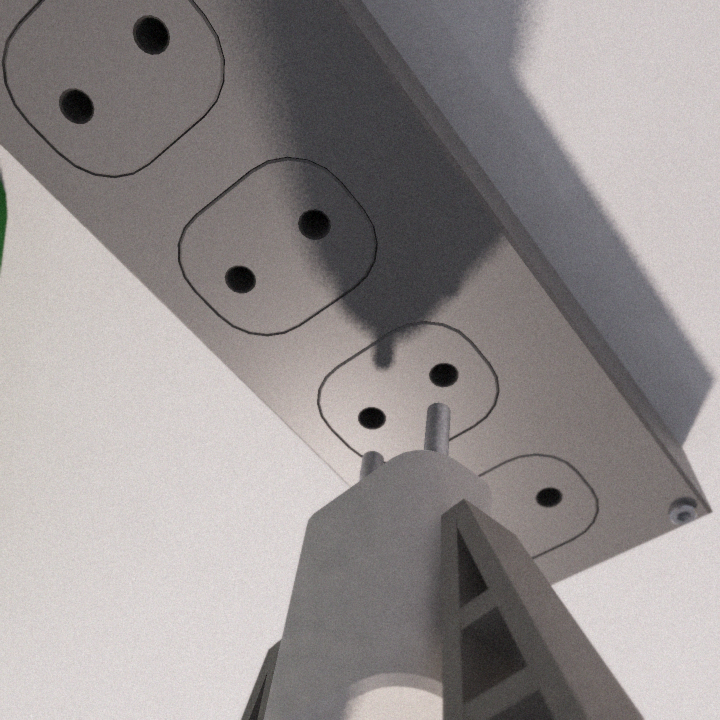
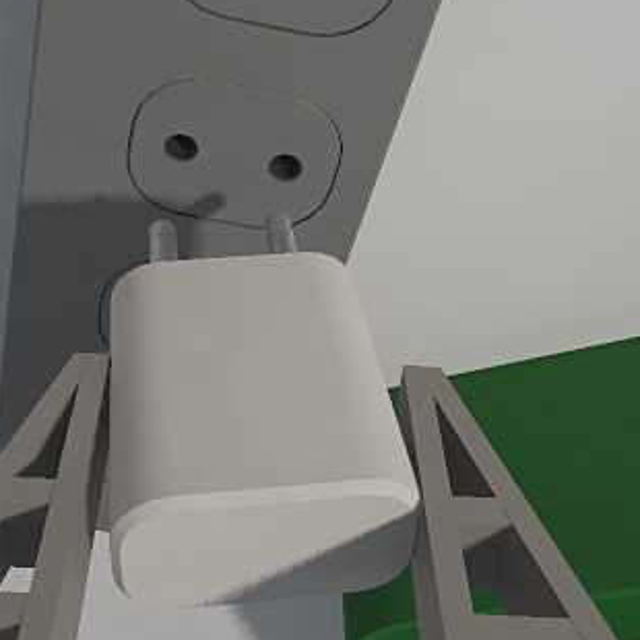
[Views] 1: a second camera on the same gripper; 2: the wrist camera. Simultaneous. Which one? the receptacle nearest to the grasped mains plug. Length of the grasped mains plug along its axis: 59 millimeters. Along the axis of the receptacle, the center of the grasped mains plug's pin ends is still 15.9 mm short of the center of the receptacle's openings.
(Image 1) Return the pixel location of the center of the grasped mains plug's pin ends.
(405,433)

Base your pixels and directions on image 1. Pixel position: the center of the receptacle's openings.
(407,397)

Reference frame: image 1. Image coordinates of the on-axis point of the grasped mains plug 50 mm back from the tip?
(377,678)

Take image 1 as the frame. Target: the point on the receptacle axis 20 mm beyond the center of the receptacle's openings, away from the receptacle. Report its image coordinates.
(407,457)

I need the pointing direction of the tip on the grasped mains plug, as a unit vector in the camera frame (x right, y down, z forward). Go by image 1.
[0.13, -0.64, 0.76]

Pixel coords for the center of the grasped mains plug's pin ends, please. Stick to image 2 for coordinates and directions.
(219,224)

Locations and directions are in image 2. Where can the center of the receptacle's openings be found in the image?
(233,158)

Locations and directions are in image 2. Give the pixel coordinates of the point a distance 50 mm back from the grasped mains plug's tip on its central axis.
(259,484)

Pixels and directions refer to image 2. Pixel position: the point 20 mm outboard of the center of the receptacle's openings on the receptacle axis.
(228,231)

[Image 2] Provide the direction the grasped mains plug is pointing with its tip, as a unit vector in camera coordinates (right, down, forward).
[-0.10, -0.52, 0.85]

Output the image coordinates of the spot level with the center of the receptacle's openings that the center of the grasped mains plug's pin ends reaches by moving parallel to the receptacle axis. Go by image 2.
(224,167)

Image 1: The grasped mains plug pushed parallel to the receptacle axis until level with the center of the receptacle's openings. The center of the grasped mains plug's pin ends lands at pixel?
(405,387)

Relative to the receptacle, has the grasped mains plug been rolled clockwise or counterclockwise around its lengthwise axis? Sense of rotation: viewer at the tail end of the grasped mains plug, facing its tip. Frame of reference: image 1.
Counterclockwise

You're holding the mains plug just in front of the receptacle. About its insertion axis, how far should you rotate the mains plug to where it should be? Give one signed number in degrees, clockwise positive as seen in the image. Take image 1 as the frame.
+11°

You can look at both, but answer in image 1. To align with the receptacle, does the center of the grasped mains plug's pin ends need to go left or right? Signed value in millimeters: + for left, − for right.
-0.4

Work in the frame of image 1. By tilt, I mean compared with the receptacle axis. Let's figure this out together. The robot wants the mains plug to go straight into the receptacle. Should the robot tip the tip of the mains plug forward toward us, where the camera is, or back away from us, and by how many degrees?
Back away from us, 7 degrees.

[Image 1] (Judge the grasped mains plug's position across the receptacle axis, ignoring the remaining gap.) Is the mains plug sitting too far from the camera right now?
No

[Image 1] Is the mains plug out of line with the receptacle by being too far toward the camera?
Yes

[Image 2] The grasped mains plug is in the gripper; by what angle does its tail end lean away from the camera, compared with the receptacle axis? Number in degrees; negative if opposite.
-2

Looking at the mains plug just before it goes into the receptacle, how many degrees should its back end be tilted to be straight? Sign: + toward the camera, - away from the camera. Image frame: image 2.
-2°
